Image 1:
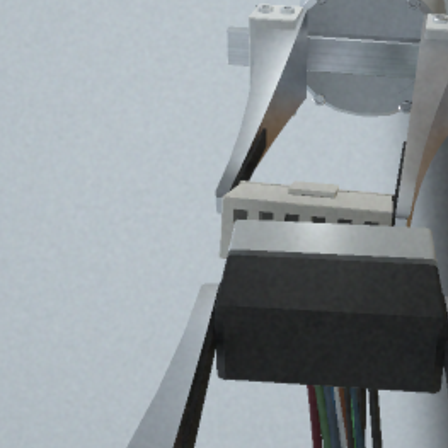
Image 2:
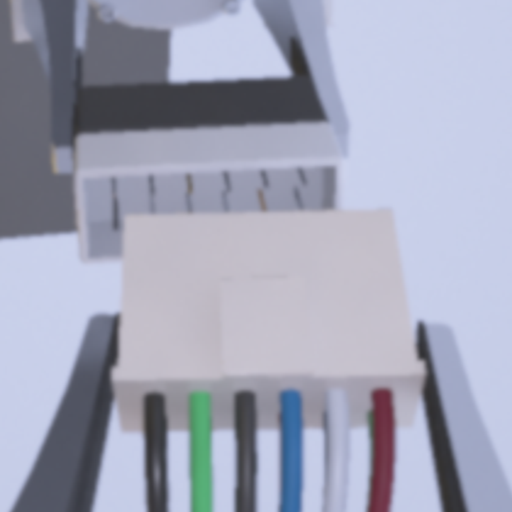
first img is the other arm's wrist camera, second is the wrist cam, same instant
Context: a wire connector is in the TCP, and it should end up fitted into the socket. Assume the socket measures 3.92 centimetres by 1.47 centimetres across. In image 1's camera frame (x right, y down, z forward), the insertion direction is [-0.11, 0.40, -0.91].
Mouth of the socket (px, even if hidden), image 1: [331, 256]
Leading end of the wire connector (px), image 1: [303, 235]
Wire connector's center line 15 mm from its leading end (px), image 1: [310, 223]
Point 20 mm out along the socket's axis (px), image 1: [332, 208]
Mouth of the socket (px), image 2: [210, 212]
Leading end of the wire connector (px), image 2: [257, 239]
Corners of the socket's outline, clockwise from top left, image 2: [82, 178], [336, 165], [333, 245], [88, 258]
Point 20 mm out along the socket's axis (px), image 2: [223, 288]
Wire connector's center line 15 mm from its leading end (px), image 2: [262, 327]
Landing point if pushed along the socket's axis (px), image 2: [251, 211]
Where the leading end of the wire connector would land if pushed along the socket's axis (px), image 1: [302, 255]

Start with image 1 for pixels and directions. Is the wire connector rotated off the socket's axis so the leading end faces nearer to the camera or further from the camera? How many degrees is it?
Nearer, 22°

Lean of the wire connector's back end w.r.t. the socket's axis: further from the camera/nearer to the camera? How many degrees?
Further, 22°

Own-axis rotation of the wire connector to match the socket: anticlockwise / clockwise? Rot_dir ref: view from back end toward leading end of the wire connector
Clockwise

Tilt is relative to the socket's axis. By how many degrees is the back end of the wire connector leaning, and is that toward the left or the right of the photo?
4°, toward the right.

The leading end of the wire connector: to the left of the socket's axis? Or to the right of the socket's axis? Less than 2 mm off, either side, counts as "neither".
Left

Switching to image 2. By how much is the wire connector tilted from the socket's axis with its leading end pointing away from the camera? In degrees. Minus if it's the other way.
-21

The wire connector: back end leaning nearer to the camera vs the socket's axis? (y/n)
No
